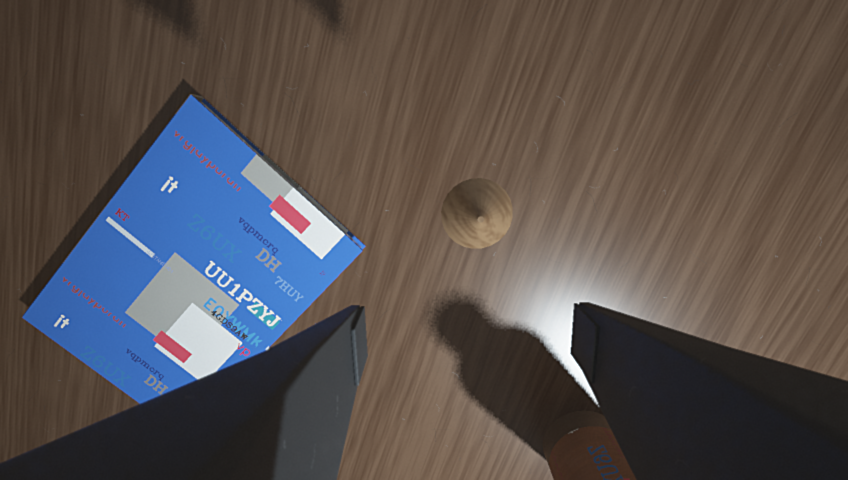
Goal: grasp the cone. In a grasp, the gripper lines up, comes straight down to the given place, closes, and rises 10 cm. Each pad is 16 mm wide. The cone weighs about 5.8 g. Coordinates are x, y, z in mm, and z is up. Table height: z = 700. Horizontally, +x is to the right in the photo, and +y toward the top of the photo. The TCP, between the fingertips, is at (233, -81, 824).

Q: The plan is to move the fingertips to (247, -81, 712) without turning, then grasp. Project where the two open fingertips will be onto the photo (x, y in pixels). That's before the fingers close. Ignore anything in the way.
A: (421, 240) and (522, 238)

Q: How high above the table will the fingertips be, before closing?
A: 12 mm

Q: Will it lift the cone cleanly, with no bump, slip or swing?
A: No

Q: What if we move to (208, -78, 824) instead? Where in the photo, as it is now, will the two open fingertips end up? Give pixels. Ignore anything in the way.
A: (281, 322) and (485, 320)
